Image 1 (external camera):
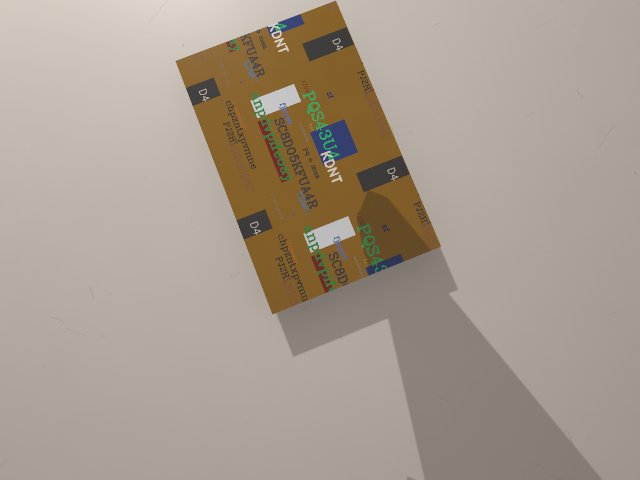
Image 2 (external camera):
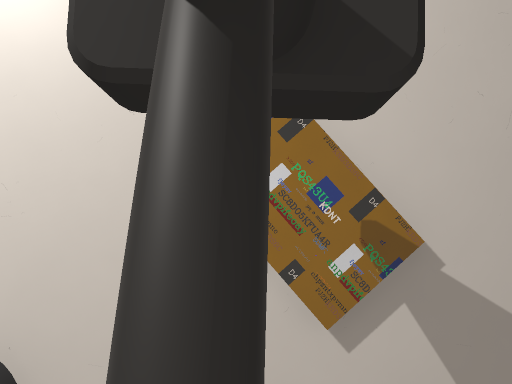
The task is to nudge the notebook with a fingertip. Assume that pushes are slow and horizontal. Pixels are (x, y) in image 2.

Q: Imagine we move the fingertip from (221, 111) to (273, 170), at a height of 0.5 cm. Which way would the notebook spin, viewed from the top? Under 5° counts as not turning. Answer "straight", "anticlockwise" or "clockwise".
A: straight
